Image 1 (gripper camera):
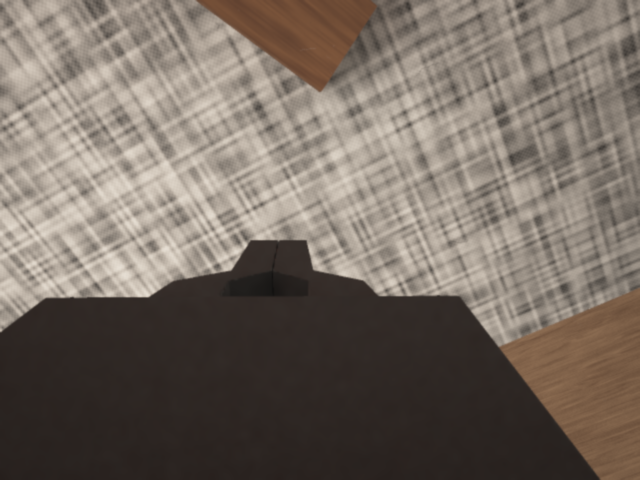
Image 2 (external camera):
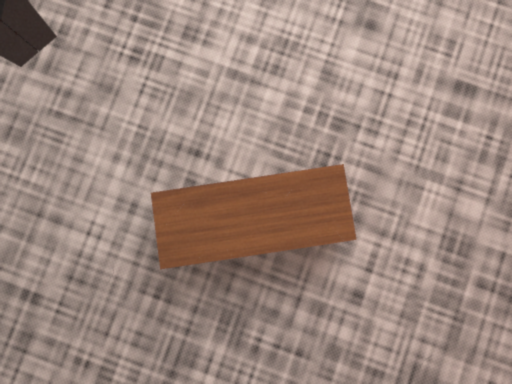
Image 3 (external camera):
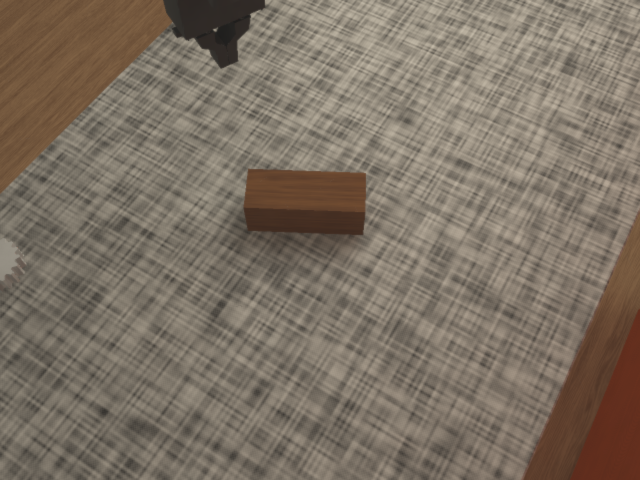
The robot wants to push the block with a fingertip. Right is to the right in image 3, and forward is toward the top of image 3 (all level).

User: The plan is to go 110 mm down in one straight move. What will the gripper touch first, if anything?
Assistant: Nothing
